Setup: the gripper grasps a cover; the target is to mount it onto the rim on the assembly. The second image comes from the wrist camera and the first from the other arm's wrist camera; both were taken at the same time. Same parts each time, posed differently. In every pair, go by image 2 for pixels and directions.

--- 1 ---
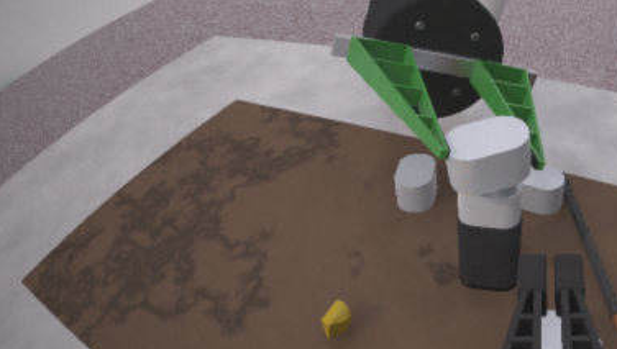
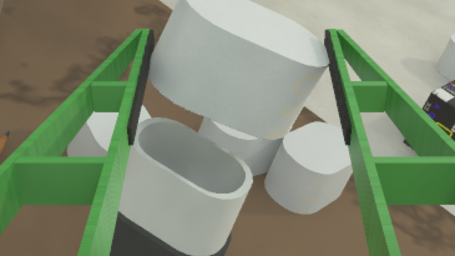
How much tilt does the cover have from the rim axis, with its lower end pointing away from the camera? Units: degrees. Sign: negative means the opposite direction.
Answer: -5
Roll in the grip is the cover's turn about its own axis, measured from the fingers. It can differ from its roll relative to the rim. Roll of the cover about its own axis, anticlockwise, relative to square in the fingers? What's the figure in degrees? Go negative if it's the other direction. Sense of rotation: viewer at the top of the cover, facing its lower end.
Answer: 2
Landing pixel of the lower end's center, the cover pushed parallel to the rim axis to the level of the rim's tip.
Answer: (201, 139)

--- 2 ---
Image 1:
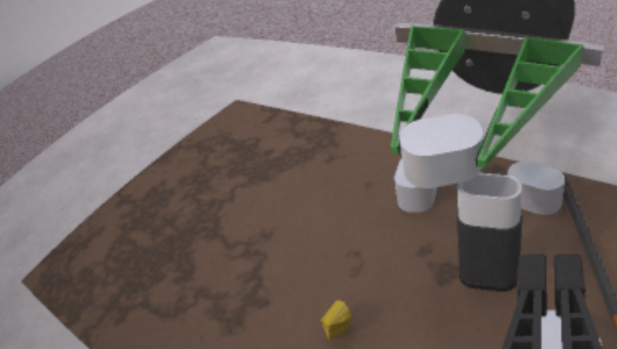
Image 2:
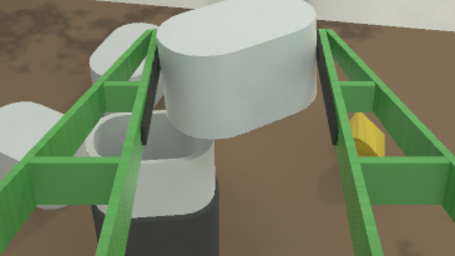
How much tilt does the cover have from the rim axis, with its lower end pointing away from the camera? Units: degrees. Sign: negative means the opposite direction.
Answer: -9
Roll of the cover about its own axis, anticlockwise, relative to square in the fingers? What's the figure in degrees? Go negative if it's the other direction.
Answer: 31
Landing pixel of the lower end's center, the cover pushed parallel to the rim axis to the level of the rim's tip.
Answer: (242, 128)
